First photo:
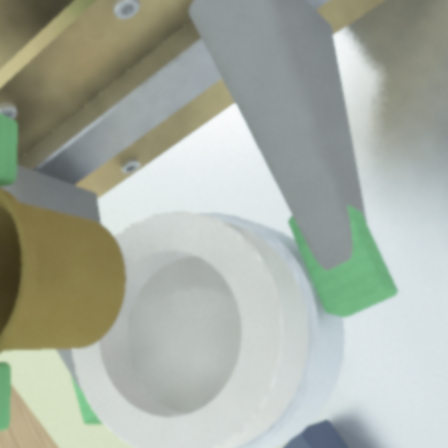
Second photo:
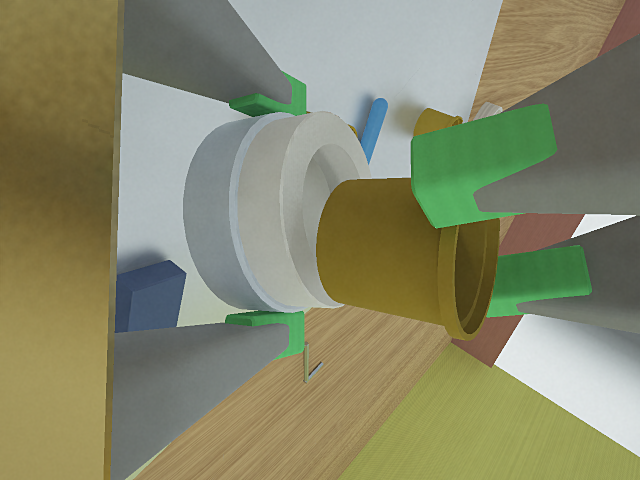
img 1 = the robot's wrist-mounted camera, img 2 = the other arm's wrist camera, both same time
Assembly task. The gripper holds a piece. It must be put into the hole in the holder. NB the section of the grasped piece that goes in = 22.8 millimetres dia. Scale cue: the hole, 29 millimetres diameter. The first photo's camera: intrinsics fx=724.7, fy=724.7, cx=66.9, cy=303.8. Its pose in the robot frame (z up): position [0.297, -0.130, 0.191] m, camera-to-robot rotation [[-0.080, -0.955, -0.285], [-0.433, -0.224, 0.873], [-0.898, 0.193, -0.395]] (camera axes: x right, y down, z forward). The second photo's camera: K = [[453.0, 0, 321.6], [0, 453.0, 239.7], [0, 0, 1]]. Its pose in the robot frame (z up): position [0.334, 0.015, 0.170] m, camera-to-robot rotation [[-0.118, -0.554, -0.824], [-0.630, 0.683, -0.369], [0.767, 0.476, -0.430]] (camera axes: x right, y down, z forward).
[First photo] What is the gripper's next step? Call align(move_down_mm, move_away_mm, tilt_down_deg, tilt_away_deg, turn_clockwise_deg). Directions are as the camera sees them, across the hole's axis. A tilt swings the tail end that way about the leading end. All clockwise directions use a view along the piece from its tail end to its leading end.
align(7.1, -12.9, -1, -7, 0)

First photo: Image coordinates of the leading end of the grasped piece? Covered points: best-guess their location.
(77, 283)

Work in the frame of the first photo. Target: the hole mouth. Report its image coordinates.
(164, 333)

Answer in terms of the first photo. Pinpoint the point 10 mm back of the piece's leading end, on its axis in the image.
(34, 279)

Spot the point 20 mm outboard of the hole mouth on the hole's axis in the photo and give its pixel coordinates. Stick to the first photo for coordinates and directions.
(94, 329)

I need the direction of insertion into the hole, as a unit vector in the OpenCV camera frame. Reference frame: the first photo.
[0.64, 0.06, 0.76]

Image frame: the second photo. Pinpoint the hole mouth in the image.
(337, 210)

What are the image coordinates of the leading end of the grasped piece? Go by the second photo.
(350, 241)

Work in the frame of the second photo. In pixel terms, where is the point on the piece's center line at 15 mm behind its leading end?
(429, 248)

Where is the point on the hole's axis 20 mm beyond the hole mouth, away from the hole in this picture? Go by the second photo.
(427, 204)

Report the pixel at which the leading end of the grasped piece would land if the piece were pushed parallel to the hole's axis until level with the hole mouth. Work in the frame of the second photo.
(307, 242)

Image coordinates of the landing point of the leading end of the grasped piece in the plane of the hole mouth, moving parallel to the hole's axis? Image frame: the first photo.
(109, 287)
